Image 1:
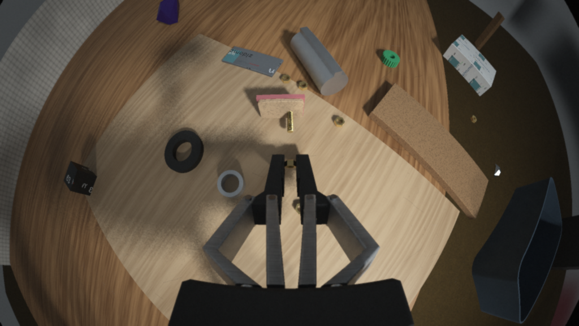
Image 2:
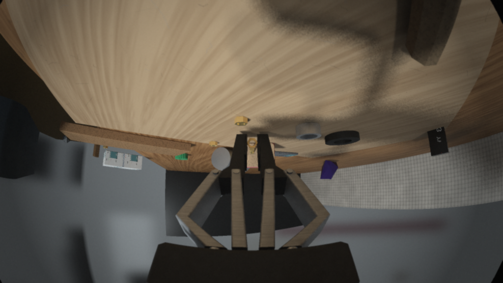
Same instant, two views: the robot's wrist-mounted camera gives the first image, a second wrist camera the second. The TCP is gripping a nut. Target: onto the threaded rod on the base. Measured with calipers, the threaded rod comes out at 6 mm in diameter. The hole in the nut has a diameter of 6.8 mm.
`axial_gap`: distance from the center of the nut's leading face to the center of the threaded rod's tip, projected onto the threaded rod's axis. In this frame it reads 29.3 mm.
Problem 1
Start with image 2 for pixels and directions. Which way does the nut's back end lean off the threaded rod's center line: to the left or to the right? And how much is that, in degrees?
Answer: 0°

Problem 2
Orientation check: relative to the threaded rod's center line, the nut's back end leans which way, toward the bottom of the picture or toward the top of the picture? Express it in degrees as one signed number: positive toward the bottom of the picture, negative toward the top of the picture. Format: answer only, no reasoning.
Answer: 0

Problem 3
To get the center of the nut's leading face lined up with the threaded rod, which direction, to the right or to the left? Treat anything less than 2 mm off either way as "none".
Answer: none
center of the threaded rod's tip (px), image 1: (290, 131)
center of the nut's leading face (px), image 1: (290, 161)
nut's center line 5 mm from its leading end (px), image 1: (290, 166)
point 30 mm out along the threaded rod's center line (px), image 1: (290, 162)
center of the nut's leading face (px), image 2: (252, 143)
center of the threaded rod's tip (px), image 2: (252, 148)
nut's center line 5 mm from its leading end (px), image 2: (252, 142)
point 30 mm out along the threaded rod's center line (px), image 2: (252, 143)
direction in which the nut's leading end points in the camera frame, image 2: [0.03, 0.22, 0.97]
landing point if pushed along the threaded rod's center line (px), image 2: (252, 148)
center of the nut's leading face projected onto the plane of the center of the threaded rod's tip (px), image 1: (290, 131)
